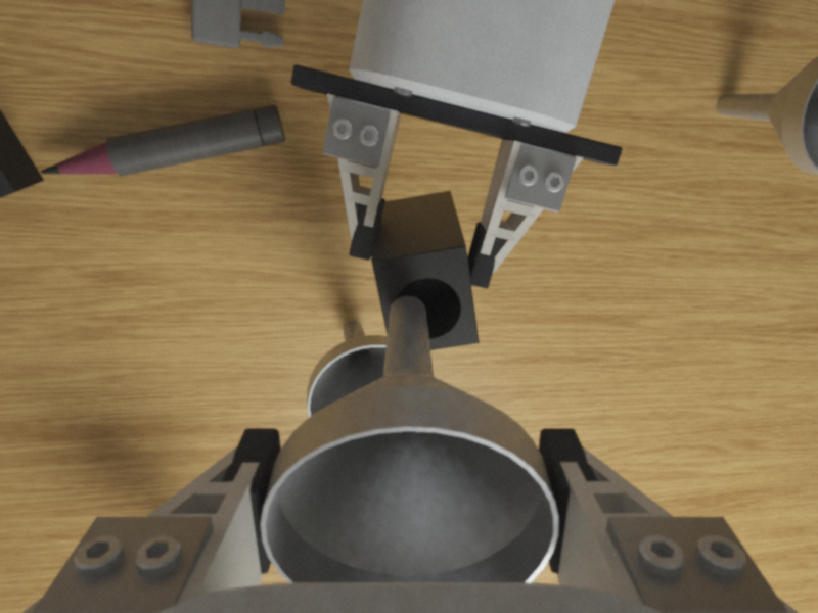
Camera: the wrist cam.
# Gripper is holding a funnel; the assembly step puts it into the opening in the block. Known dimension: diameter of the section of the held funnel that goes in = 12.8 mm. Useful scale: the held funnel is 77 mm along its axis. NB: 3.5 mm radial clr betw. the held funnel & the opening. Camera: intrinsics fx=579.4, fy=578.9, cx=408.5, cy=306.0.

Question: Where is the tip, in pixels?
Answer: x=407, y=311
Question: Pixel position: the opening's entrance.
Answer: x=427, y=309
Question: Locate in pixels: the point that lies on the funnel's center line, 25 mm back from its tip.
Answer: x=408, y=362
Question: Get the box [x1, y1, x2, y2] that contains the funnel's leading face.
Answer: [390, 296, 425, 326]
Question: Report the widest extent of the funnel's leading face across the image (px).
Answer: 35
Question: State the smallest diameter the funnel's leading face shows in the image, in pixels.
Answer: 30
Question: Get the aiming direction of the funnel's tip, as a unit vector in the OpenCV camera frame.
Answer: [-0.01, -0.51, 0.86]
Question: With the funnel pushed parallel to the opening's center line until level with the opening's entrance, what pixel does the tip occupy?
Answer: x=407, y=307
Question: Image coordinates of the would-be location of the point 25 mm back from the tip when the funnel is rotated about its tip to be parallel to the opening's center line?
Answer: x=407, y=352
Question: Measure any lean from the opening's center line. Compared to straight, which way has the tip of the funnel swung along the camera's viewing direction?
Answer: Toward the camera
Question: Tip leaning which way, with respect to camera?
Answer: Toward the camera.
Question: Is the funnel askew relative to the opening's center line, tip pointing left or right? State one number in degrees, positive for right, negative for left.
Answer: 0
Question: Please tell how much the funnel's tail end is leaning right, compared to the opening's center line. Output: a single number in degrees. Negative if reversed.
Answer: 0
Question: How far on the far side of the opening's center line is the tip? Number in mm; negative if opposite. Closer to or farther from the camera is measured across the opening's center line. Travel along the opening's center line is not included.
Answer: -1
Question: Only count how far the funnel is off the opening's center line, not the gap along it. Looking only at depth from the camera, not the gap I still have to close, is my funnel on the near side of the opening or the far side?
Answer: It's on the near side.
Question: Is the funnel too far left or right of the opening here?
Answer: left
